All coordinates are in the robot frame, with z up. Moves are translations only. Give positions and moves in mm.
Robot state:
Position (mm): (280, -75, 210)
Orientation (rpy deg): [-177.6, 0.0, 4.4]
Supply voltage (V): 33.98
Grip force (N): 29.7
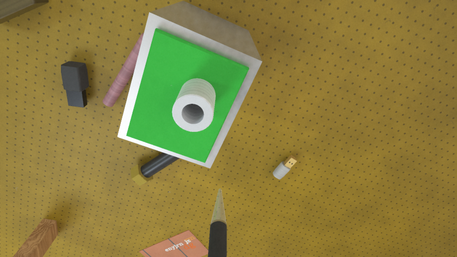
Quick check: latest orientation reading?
[-177.6, 0.0, 4.4]

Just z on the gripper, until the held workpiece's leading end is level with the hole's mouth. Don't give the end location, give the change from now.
(0, 0, -20)

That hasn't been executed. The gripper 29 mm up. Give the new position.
(280, -75, 239)
